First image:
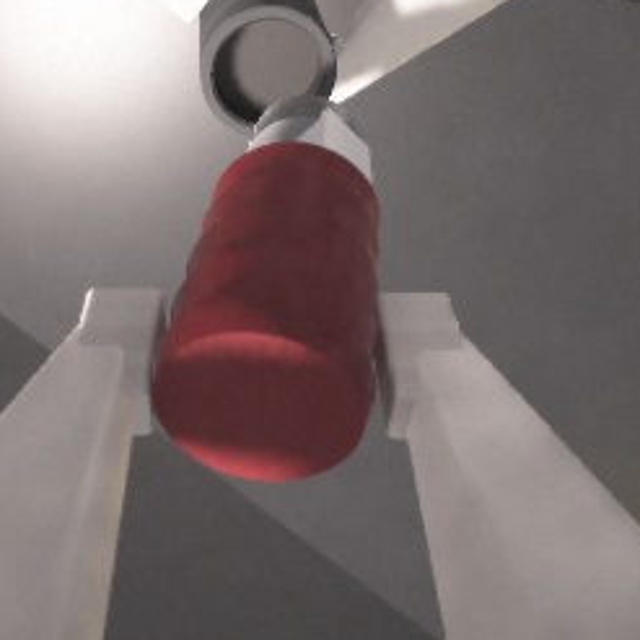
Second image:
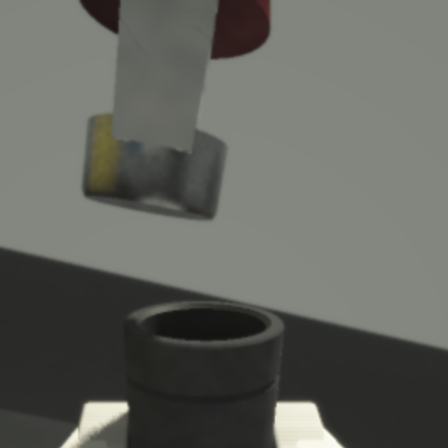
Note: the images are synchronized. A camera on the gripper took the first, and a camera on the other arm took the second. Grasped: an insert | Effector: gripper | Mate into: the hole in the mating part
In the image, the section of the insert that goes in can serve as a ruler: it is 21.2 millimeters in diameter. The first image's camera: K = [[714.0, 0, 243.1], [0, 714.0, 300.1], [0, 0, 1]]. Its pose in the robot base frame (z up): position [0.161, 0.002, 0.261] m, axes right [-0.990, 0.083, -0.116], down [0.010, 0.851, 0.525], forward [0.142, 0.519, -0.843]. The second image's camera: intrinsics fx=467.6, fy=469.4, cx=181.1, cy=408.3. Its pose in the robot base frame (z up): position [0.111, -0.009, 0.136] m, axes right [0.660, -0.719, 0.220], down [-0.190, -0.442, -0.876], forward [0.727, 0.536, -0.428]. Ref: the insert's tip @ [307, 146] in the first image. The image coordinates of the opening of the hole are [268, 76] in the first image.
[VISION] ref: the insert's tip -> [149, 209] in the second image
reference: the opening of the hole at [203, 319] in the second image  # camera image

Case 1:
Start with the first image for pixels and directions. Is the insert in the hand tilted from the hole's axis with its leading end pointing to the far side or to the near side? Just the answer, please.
Far side
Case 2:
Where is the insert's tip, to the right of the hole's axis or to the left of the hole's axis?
Right
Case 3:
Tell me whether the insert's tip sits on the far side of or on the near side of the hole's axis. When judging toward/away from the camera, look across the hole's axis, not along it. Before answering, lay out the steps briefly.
The first image: leading end at [307, 146], hole at [268, 76]
The second image: leading end at [149, 209], hole at [203, 319]
Let g be the gap along the axis, d the offset away from the first image's camera, and s the offset to the right in the first image
s ≈ 4.4 mm
In the first image it looks 13.8 mm out along the axis: 0.4 g + 0.92 d - 0.03 s = 13.8
In the second image it looks 16.9 mm out along the axis: 0.96 g + 0.14 d - 0.23 s = 16.9
Solving: g = 17.6 mm, d = 7.5 mm
Final answer: Far side
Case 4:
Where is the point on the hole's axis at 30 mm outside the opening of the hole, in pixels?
[282, 148]
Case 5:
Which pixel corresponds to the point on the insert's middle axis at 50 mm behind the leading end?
[274, 319]
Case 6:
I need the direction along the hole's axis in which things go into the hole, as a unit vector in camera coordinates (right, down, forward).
[-0.05, -0.65, 0.76]
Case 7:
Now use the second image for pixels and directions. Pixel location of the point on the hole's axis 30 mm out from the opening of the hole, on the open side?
[207, 115]
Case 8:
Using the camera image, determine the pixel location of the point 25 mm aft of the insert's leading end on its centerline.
[174, 18]
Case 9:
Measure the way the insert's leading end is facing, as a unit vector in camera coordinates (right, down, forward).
[-0.16, 0.93, 0.32]
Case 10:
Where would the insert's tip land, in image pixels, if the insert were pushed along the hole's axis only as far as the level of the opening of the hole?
[152, 318]
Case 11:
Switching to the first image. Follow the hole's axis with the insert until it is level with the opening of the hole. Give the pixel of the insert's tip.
[297, 105]
